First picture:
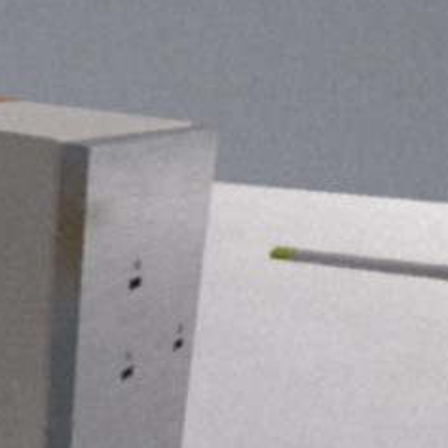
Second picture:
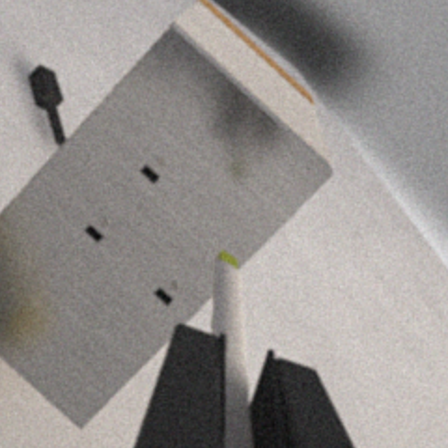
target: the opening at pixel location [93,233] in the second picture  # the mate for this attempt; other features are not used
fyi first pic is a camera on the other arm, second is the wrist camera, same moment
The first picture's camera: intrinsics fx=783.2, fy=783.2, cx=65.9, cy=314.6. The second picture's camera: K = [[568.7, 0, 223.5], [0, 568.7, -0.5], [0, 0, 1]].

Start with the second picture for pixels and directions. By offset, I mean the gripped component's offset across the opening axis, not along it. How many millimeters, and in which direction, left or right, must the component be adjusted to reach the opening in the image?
28.5 mm, left
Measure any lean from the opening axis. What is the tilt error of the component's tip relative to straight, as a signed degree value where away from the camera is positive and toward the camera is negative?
+4.6°
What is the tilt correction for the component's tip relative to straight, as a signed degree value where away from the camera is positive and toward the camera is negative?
-4.6°
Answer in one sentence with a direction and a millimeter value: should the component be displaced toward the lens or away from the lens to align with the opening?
It should be displaced 17.4 mm away from the lens.
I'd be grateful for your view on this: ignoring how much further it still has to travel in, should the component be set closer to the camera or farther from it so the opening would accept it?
farther
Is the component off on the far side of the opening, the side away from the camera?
No
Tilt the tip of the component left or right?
Right
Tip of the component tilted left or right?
Left
